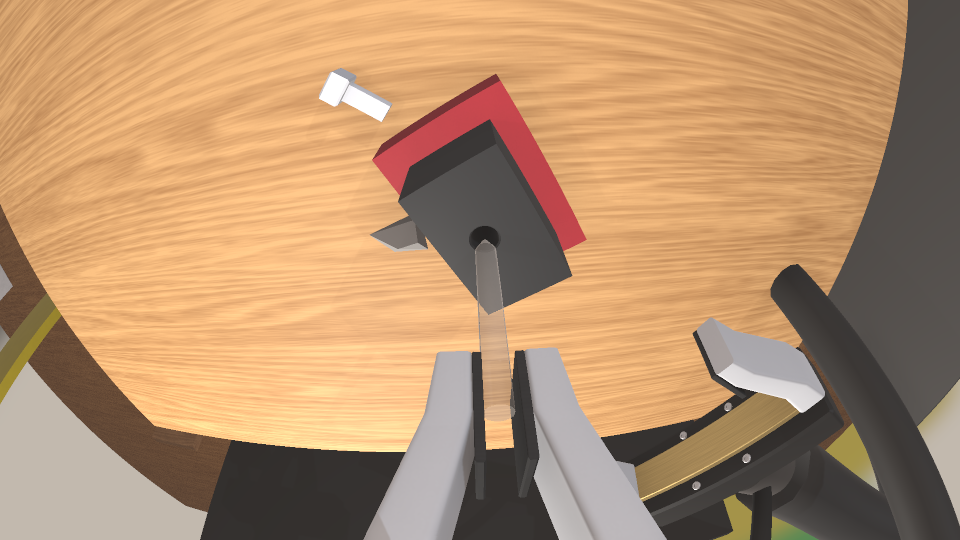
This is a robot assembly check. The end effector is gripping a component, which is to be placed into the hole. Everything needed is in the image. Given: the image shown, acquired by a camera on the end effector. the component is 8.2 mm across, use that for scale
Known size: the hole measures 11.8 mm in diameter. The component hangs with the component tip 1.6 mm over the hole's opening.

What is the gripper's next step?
It's lined up and straight, so slide it straight in.
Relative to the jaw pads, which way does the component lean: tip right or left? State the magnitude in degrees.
0 degrees
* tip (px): (484, 241)
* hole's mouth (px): (484, 239)
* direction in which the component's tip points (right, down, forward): [-0.02, -0.60, 0.80]
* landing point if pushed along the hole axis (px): (484, 239)
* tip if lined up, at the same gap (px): (485, 241)
